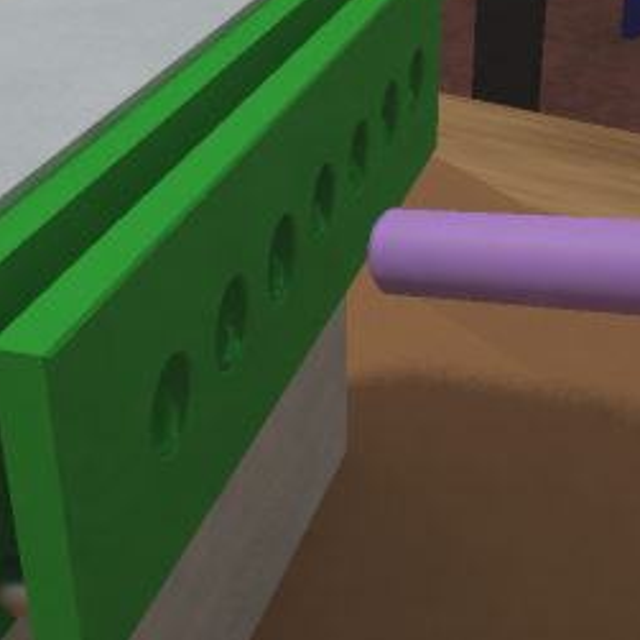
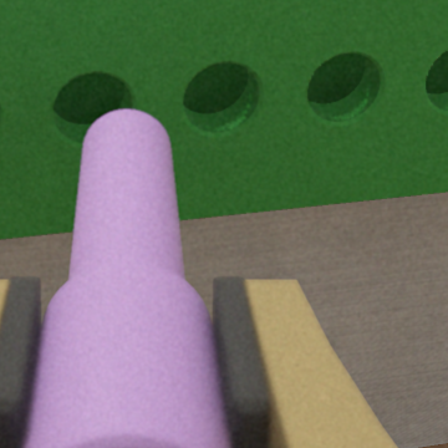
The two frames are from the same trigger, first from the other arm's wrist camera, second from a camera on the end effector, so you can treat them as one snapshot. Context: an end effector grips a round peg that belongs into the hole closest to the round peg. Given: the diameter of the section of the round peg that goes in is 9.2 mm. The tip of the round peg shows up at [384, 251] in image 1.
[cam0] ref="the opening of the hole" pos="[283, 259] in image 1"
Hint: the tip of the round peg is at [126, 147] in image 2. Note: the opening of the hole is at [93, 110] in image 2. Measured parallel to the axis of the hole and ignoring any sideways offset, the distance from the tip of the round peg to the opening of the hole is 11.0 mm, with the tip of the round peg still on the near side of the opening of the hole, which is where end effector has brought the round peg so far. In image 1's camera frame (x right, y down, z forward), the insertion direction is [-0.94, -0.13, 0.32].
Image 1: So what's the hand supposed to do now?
Swing the round peg's back end 3° down in the image and 14° away from the camera, pivoting on its tip. Shift the round peg 2.2 mm down in the image and 0.9 mm toward the camera. Then push it straight in.
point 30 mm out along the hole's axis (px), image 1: [558, 293]
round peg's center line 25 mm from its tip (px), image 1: [612, 266]
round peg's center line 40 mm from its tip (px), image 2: [126, 386]
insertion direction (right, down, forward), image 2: [-0.19, -0.37, 0.91]
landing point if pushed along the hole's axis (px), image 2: [108, 97]
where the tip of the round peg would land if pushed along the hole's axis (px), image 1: [288, 239]
